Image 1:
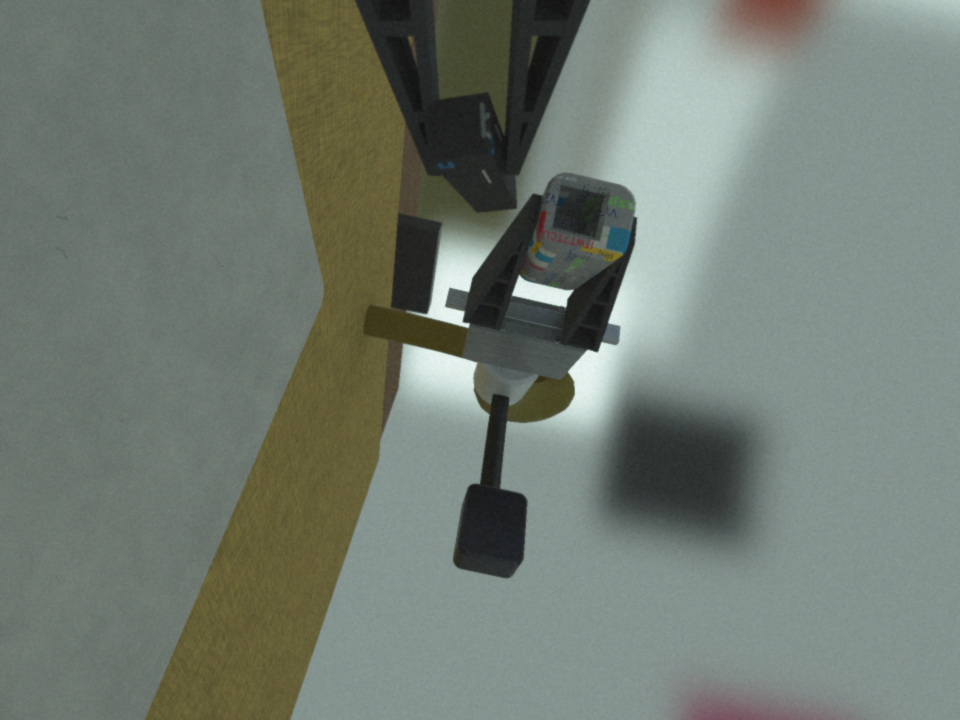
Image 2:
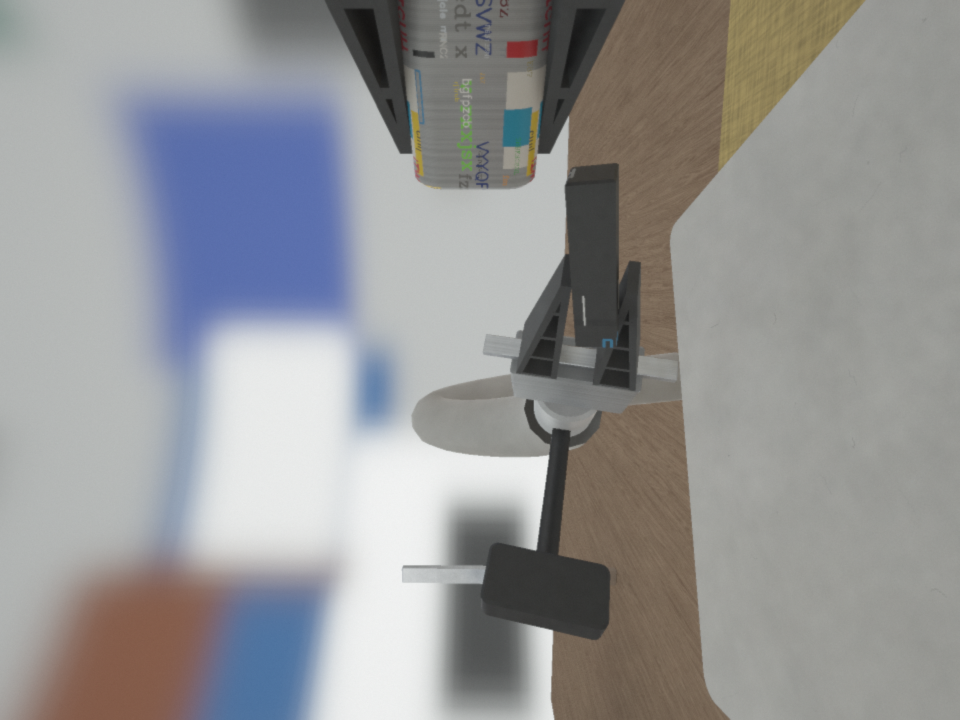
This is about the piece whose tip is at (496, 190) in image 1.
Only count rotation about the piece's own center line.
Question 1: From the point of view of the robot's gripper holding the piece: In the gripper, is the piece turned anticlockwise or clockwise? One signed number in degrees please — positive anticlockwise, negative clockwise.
3

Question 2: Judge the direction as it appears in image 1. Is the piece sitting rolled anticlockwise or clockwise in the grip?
Anticlockwise

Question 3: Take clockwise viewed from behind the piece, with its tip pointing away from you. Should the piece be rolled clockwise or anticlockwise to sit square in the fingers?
Clockwise

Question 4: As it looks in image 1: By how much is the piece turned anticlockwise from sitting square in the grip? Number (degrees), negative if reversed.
3
